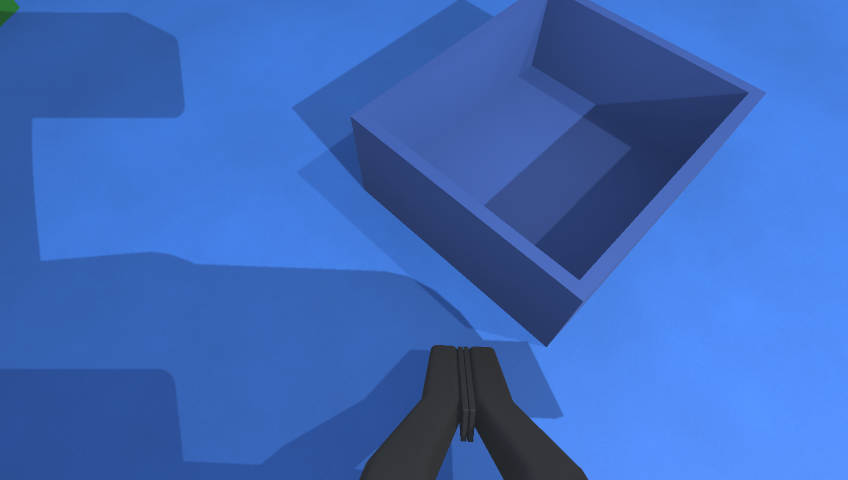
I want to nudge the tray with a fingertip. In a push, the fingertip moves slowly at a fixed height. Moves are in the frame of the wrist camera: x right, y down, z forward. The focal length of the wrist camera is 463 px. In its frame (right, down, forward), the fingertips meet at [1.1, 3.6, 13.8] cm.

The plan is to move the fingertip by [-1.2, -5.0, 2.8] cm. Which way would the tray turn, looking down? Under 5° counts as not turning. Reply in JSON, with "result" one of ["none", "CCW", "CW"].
{"result": "CW"}

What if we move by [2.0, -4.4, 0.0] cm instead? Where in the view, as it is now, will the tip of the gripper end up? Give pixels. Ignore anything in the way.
[527, 211]

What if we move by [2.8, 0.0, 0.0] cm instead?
[557, 359]

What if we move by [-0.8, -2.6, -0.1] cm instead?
[436, 272]

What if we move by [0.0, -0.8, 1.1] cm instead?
[458, 325]

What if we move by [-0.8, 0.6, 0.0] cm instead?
[433, 379]

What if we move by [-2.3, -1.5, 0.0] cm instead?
[384, 307]

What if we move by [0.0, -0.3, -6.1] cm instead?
[492, 437]
